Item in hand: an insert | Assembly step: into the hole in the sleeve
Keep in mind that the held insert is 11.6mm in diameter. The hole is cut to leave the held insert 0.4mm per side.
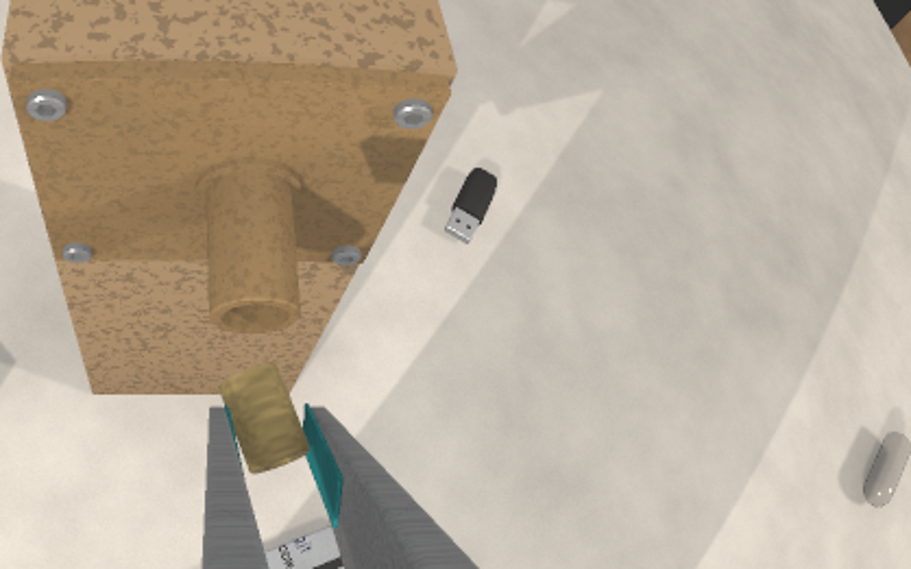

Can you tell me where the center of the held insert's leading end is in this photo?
(248,377)

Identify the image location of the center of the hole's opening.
(255,318)

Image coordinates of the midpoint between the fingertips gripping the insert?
(265,424)

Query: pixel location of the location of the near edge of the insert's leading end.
(248,369)

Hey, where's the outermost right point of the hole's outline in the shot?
(289,316)

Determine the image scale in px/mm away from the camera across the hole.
2.1

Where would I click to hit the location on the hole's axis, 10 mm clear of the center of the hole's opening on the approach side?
(257,370)

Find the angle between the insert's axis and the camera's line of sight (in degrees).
76

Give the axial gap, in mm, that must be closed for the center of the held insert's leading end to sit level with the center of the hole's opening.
9.9 mm

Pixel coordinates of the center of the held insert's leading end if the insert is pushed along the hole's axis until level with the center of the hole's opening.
(246,326)

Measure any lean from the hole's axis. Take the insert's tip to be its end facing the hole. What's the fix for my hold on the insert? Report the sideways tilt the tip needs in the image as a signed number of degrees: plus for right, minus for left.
19°

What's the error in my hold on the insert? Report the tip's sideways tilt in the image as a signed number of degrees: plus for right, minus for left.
-19°

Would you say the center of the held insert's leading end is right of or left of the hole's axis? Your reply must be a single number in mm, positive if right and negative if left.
-1.7

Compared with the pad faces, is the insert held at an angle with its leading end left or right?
left

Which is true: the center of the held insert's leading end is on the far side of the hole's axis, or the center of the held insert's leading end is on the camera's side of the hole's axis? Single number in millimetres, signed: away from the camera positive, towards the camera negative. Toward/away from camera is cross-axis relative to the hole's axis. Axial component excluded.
3.9

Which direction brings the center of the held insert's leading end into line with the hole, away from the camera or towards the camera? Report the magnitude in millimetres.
3.9 mm towards

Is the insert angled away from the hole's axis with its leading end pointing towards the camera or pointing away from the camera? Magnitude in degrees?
4° towards

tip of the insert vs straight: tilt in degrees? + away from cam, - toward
-4°
